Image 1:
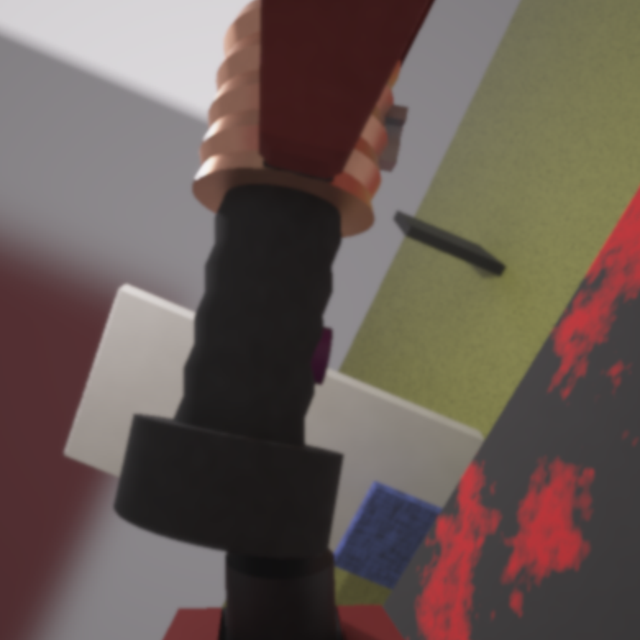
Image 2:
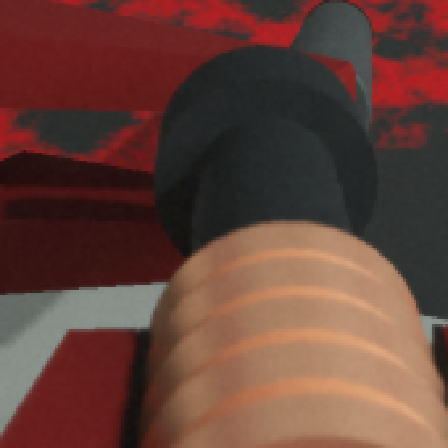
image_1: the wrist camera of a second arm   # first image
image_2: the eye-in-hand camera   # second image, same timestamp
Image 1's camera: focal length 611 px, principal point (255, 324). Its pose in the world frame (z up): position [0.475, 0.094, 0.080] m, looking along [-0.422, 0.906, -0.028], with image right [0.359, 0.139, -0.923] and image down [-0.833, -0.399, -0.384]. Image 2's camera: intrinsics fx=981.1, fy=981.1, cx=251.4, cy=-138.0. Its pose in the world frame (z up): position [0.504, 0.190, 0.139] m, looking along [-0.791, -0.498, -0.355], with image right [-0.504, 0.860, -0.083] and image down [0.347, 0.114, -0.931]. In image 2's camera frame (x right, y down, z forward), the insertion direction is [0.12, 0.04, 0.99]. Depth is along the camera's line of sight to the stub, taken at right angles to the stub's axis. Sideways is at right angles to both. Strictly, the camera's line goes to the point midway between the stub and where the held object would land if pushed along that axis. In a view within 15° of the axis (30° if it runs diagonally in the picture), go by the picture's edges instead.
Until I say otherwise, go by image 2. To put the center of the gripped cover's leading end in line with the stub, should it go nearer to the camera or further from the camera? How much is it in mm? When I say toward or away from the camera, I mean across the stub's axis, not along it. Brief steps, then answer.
Image 2: leading end at (261, 142), stub at (293, 191)
Image 1: leading end at (220, 526), stub at (279, 542)
Let g be the gap along the axis, d the offset away from image 2's camera, and s the offset to the right in image 2
s ≈ -5.1 mm
In image 2 it looks -3.8 mm out along the axis: 0.28 g + 0.96 d + 0.08 s = -3.8
In image 1 it looks 1.6 mm out along the axis: 0.94 g - 0.11 d + 0.33 s = 1.6
Solving: g = 3.0 mm, d = -4.4 mm
=> further, 4.4 mm
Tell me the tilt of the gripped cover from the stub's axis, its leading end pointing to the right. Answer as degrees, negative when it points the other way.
-13
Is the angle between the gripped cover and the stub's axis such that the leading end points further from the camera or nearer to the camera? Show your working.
Leading end at (261, 142)
30 mm back along its center line: (280, 313)
If it were straight, that would be at (217, 233)
The difference has a component of 53.9 px further from the camera
At about 12.89 px/mm, that's 53.9 / 12.89 = 4.2 mm
Its back end leans asin(4.2 / 30) = 8° that way, so its leading end points nearer to the camera
=> nearer
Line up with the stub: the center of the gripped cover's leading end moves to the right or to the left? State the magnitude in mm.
right, 5.1 mm
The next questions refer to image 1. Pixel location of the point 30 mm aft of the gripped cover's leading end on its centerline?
(274, 246)
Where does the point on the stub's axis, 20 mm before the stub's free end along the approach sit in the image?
(275, 356)
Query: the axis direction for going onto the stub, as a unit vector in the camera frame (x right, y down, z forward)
[0.02, 1.00, 0.01]
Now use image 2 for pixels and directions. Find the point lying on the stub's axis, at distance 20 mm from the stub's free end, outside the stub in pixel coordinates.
(275, 255)
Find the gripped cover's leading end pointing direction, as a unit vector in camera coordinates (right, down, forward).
[-0.04, -0.16, 0.99]
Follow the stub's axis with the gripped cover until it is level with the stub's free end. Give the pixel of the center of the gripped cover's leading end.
(264, 135)
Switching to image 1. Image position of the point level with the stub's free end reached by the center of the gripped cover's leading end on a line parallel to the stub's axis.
(221, 555)
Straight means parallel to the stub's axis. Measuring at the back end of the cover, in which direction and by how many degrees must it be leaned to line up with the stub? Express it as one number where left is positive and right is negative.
+12°
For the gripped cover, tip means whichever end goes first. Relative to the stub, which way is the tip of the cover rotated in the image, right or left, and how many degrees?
Left, 12 degrees
